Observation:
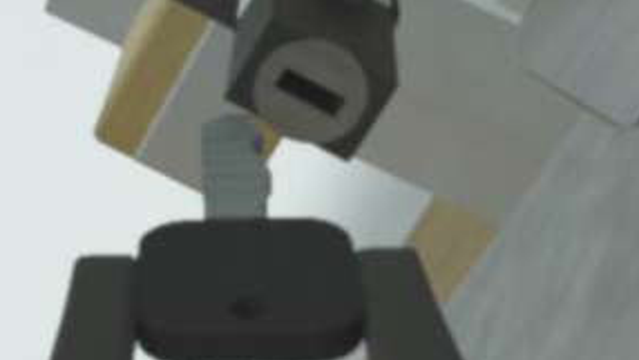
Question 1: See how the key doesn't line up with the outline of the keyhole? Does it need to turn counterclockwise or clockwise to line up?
clockwise
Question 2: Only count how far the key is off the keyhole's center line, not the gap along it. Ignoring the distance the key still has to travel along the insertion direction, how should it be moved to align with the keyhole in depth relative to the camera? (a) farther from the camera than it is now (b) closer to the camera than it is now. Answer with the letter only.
b
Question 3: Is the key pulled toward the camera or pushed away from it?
pushed
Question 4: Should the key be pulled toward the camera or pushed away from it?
pulled
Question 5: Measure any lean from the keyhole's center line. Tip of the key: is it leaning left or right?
Left.
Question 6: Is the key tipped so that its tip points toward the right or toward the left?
Its tip points toward the left.
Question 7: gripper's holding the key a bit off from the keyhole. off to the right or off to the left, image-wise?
to the left
